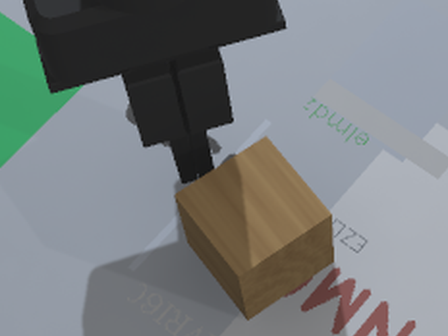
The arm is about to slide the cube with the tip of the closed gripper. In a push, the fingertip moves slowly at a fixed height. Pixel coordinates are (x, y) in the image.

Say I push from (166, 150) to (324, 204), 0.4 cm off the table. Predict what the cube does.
It slides, and turns clockwise by about 50° (seen from above).
